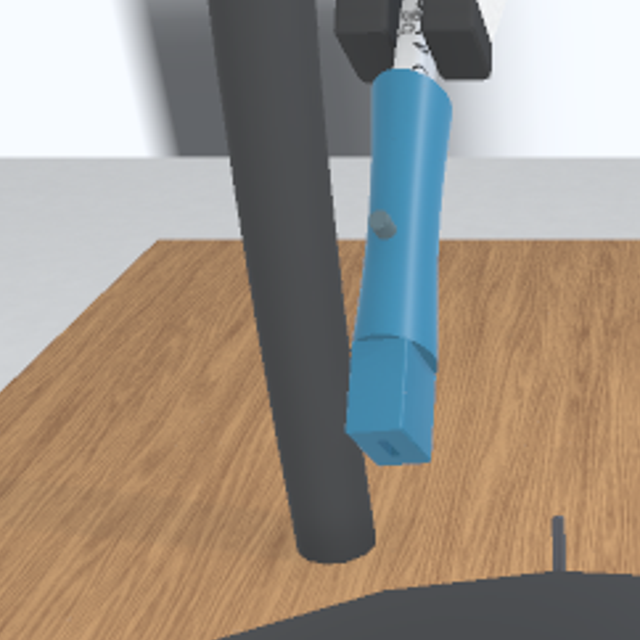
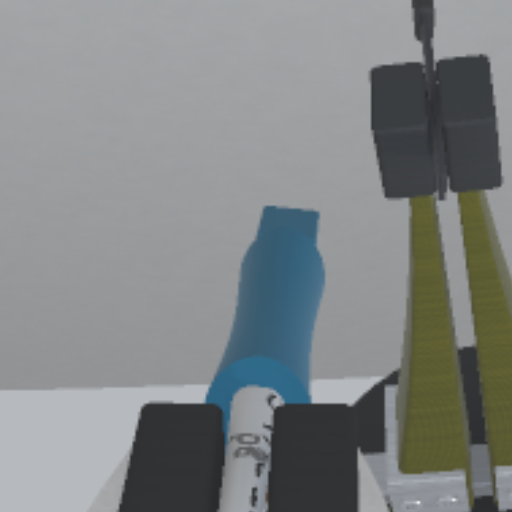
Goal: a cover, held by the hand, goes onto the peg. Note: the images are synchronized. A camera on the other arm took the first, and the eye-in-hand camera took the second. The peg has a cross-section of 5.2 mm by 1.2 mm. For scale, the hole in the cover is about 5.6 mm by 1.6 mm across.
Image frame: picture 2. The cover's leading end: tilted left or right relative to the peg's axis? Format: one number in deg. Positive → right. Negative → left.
1
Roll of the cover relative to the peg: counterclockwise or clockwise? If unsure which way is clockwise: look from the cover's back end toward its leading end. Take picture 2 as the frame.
Clockwise
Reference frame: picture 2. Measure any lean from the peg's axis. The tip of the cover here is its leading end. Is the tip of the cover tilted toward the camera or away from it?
away
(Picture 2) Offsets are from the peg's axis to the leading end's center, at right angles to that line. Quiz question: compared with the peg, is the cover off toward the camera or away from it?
Away from it
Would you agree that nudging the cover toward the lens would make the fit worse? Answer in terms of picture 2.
No
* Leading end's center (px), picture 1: (389, 448)
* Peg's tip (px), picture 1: (558, 515)
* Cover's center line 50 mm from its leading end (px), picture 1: (409, 147)
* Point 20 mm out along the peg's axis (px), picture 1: (557, 375)
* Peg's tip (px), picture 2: (442, 188)
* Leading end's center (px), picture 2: (287, 246)
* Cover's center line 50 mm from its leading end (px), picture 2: (262, 389)
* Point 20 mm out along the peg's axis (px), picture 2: (451, 275)
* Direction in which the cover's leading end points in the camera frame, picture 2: [0.03, -0.28, 0.96]
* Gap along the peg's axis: 9.5 mm
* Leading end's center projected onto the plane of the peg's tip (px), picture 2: (289, 207)
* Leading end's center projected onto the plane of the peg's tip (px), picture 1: (390, 516)
